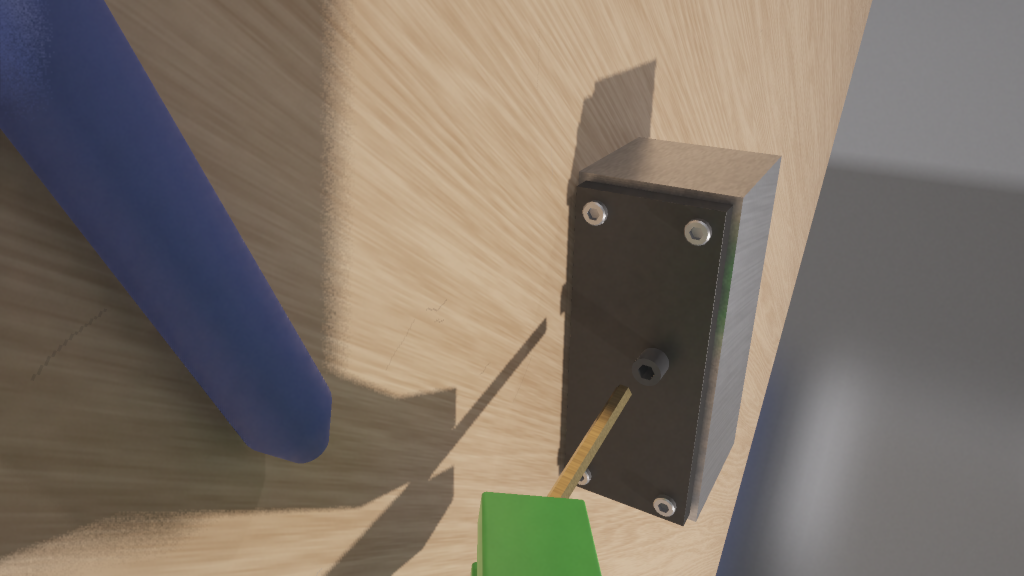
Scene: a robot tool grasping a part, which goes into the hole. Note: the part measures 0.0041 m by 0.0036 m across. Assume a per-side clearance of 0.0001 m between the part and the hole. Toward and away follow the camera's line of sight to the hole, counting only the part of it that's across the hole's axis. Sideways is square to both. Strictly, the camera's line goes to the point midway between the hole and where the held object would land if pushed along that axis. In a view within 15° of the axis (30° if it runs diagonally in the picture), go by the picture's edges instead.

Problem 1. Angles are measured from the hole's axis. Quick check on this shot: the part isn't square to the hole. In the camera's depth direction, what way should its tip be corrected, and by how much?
Away from the camera, 10°

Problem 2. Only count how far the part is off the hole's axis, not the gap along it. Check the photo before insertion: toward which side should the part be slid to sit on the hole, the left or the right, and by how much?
The right, 1 mm

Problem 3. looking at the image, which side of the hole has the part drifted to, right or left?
left

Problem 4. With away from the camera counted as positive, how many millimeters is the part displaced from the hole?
3 mm

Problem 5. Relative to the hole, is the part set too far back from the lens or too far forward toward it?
Too far back from the lens, 3 mm.
